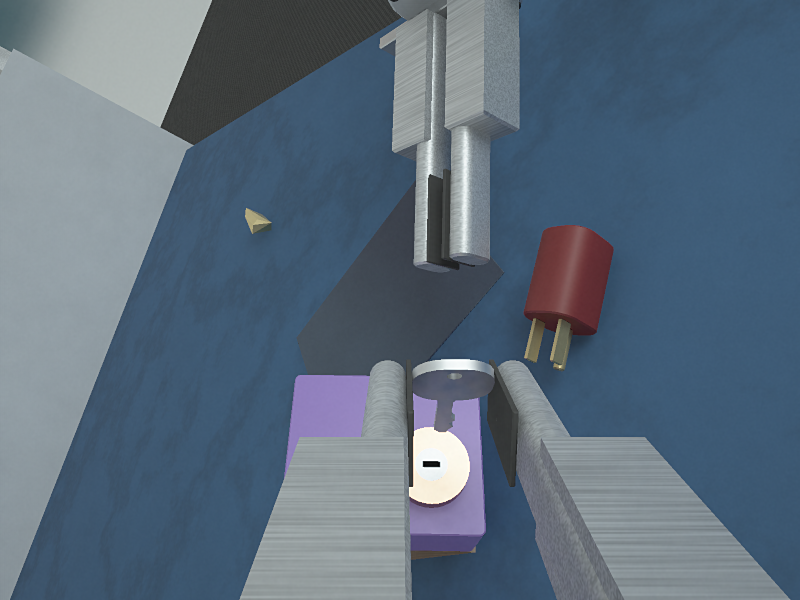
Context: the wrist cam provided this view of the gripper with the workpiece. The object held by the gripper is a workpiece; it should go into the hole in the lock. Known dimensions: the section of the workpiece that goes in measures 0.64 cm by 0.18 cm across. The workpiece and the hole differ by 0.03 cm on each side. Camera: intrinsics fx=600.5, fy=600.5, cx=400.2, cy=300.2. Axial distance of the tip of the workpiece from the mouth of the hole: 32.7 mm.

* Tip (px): x=442, y=430
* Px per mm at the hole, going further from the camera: 2.6
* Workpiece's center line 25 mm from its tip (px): x=448, y=403
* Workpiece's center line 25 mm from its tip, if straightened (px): x=448, y=403
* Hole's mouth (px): x=431, y=464
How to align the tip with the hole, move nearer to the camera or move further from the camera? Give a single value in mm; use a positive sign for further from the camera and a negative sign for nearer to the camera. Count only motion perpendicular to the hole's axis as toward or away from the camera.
-3
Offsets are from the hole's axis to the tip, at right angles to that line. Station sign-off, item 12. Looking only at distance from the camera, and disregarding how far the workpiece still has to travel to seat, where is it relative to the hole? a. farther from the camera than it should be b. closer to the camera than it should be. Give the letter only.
a
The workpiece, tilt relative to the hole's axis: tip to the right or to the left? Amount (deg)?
0°
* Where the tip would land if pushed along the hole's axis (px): x=437, y=456
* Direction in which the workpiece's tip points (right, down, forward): [0.00, 0.50, 0.87]
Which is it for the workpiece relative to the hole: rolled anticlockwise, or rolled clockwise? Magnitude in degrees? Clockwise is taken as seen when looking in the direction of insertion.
1° anticlockwise
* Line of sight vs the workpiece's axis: 18°
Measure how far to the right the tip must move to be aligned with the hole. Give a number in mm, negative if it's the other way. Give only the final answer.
-2
